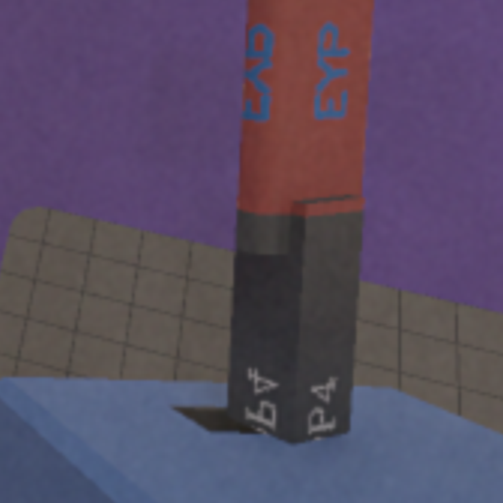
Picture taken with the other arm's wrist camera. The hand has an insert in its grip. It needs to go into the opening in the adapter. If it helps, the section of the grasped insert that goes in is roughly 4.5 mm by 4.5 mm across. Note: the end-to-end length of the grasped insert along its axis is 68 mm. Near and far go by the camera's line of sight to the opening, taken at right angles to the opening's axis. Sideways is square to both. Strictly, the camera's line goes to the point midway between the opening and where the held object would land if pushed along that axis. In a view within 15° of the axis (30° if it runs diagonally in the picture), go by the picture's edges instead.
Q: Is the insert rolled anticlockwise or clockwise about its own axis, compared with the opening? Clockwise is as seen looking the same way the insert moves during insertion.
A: anticlockwise

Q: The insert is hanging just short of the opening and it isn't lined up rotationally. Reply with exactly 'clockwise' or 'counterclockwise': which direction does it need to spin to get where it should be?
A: clockwise

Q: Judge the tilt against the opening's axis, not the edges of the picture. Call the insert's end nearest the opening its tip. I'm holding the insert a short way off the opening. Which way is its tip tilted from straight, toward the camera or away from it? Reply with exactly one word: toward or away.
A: away

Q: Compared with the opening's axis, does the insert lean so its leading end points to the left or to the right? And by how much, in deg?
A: 0°

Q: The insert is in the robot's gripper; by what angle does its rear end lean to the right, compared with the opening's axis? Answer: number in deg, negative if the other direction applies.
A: 0
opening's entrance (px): (230, 419)
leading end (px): (286, 425)
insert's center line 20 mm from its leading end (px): (305, 88)
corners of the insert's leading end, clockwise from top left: (226, 417), (281, 407), (349, 434), (292, 446)
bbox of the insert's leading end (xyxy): [226, 407, 349, 446]
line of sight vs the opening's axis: 75°

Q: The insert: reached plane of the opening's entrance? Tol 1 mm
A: yes
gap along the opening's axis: 0.4 mm
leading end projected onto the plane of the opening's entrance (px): (286, 432)
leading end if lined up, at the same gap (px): (231, 412)
